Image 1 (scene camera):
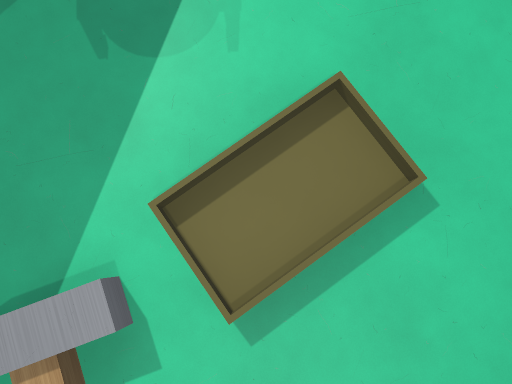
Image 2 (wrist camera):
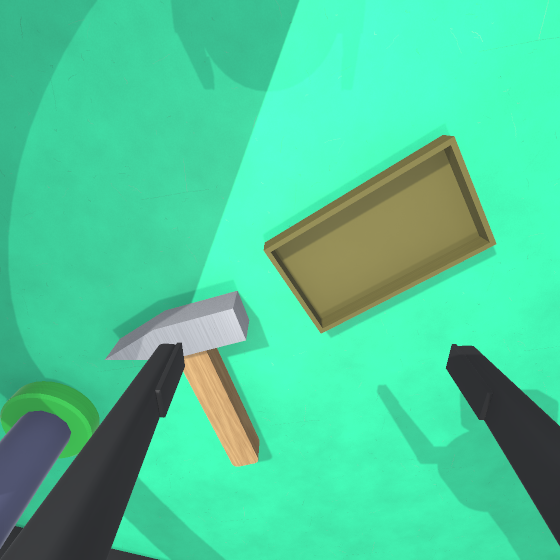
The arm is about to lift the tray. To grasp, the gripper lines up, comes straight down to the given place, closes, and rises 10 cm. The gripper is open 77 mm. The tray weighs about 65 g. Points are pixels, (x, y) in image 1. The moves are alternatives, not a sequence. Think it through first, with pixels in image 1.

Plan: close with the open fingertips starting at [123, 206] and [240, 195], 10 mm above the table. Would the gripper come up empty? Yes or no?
Way in: clear.
The fingers overlap it by 9 mm from their tips.
Width at the pads: 16 mm
Once gripped, the pads press on it about 20° from head-on.
Weight: about 65 g
Center of mass: [286, 194], 82 mm horizontally from the middle of where it's gripped
The pads can hold that.
Answer: No

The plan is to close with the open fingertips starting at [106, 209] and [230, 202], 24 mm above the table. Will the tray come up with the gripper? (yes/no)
Way in: clear.
Between the pads: nothing. They close 5 mm short of it.
Answer: no

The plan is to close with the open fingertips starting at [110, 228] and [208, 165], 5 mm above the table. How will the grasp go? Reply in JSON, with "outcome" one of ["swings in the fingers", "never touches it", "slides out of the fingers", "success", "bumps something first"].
Way in: a finger hits the tray at [209, 165].
Answer: {"outcome": "bumps something first"}
